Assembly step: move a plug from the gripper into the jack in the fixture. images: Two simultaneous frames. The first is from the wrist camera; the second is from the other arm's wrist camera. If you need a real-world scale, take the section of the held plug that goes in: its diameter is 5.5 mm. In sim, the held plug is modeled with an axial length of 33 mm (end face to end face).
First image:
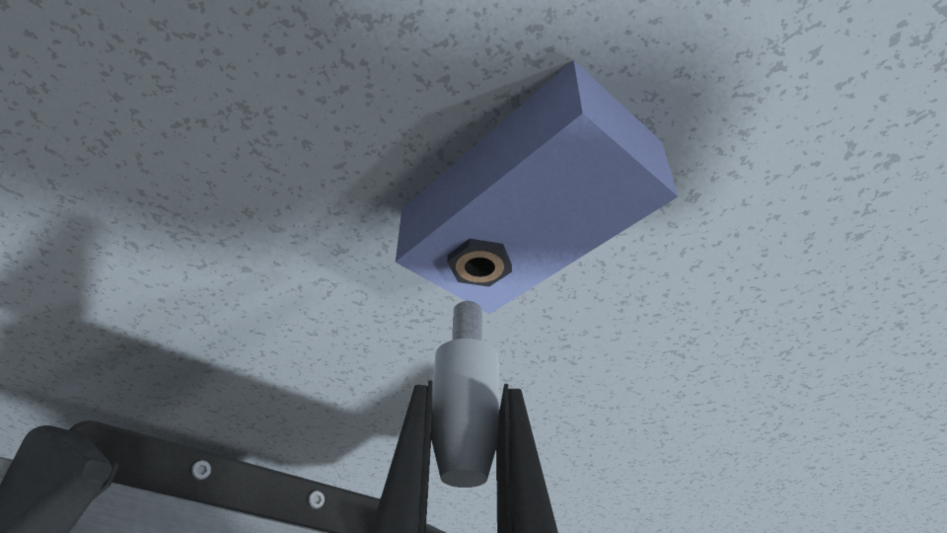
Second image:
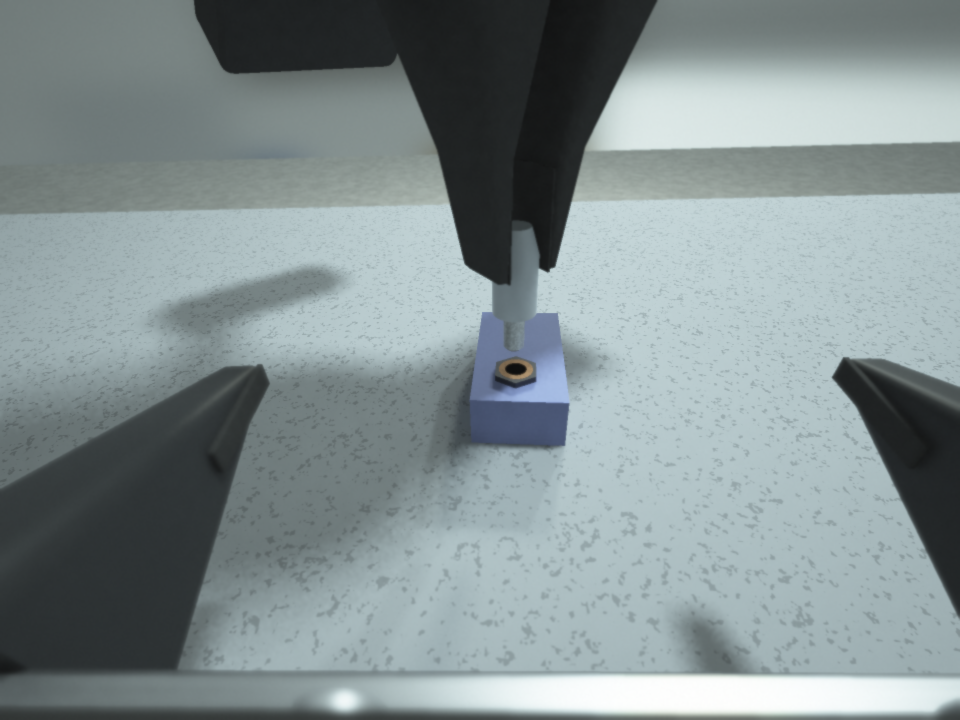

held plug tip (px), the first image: [467, 306]
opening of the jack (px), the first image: [479, 267]
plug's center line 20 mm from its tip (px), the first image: [465, 401]
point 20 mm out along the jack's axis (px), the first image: [479, 353]
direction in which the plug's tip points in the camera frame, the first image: [0.01, -0.76, 0.65]
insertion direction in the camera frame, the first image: [0.01, -0.76, 0.65]
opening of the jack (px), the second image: [515, 369]
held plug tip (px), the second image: [513, 347]
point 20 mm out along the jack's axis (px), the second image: [517, 306]
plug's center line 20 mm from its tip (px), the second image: [514, 279]
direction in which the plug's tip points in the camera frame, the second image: [0.03, 0.84, 0.54]
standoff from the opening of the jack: 0.0088 m
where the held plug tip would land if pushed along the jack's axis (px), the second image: [513, 374]
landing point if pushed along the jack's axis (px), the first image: [468, 271]

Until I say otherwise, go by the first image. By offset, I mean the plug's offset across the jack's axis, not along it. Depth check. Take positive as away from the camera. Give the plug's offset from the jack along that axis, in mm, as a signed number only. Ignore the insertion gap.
+1.4

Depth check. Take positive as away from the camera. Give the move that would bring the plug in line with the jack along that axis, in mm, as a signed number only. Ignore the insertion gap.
-1.4

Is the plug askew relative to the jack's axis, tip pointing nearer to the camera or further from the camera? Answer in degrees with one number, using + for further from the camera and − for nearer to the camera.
0.0

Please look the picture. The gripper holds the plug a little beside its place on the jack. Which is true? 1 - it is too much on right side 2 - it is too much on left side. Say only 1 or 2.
2

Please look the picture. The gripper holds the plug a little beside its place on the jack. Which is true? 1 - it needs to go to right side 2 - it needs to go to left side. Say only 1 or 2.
1

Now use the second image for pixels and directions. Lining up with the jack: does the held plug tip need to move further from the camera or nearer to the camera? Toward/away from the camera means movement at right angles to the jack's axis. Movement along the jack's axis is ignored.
further

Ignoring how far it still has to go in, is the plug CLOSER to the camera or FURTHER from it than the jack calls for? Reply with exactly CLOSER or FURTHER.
CLOSER
